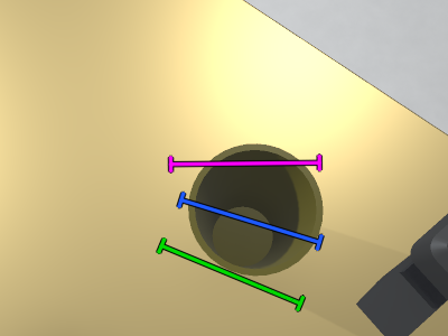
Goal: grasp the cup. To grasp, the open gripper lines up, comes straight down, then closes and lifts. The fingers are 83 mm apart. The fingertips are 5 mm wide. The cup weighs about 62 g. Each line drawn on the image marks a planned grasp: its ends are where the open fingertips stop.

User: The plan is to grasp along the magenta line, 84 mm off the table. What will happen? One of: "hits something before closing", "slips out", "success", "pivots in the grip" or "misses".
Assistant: slips out
